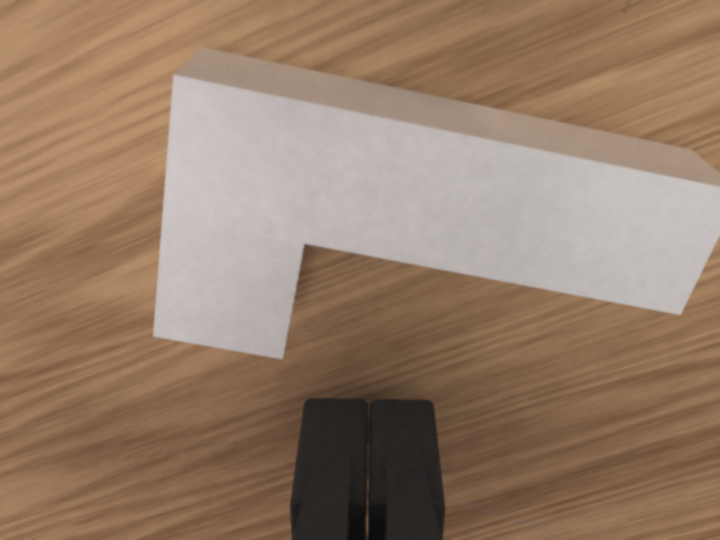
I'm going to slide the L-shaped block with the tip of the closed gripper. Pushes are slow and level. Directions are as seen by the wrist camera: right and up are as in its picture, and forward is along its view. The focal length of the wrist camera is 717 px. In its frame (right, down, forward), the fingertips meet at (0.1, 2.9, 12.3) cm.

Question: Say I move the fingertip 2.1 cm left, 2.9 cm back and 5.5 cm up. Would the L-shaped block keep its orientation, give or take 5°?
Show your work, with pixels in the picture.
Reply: The push goes from (368, 436) to (213, 70).
In the picture, it goes mostly up.
The center of mass is at (395, 199). Projected to the push's height, it's at (395, 193).
The push's line passes left of the center of mass.
Pushing up, left of the center of mass, turns it clockwise.
Answer: No
